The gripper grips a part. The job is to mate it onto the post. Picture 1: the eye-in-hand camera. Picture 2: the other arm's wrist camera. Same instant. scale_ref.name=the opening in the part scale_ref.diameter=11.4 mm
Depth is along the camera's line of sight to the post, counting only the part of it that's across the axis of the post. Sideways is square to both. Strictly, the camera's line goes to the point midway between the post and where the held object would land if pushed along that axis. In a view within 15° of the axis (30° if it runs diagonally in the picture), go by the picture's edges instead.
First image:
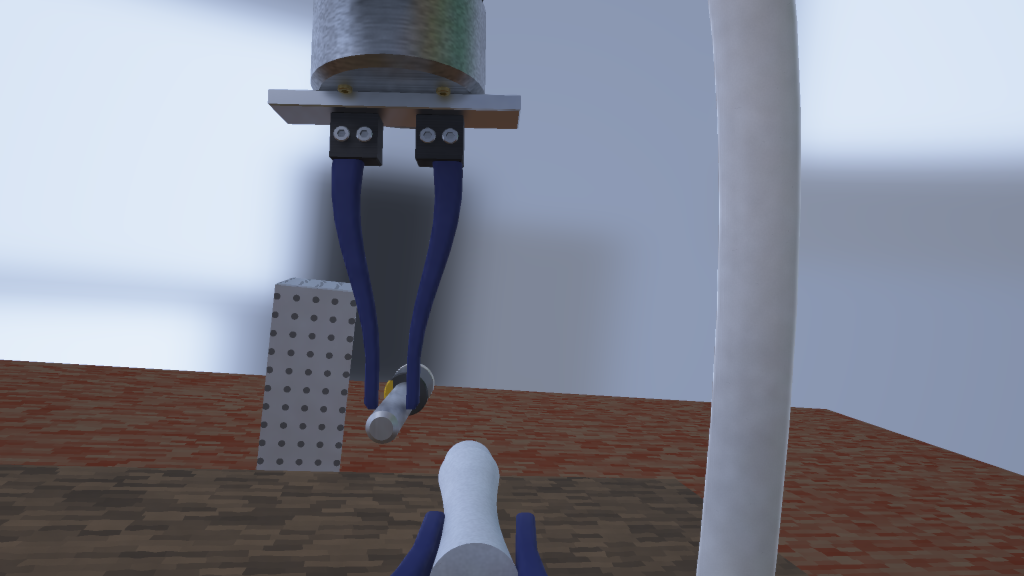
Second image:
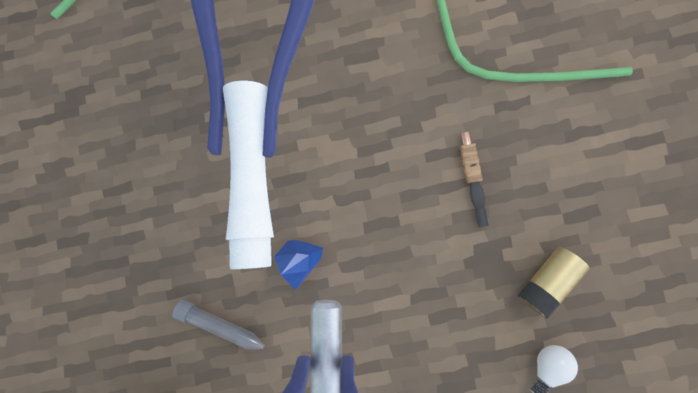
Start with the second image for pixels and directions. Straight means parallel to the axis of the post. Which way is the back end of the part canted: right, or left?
It's canted left.
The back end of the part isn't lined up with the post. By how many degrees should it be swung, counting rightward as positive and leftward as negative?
+3°
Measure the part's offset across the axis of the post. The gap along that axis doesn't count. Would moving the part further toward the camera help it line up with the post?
Yes
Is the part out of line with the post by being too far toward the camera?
No
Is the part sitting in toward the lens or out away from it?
out
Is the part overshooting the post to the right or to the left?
left
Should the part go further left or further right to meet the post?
right
